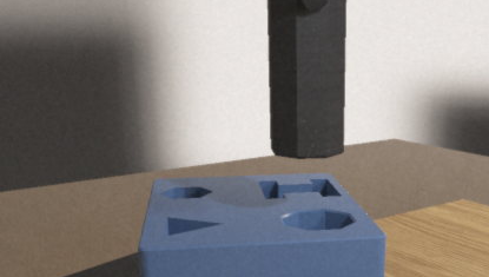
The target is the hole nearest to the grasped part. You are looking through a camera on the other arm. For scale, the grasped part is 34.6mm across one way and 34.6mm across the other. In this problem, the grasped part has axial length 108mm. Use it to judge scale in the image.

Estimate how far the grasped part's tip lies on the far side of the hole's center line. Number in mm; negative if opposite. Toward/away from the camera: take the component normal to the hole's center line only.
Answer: -0.9

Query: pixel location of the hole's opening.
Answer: [318, 219]

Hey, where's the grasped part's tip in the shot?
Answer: [306, 152]

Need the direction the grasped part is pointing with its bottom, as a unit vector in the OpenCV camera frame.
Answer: [-0.01, 0.94, 0.35]

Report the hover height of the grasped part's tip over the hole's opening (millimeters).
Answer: 34.6

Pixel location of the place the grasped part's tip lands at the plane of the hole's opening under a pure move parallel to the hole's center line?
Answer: [307, 219]

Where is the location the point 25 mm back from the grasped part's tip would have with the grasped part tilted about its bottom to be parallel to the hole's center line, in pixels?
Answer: [306, 100]

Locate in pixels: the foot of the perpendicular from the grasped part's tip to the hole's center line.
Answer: [318, 151]
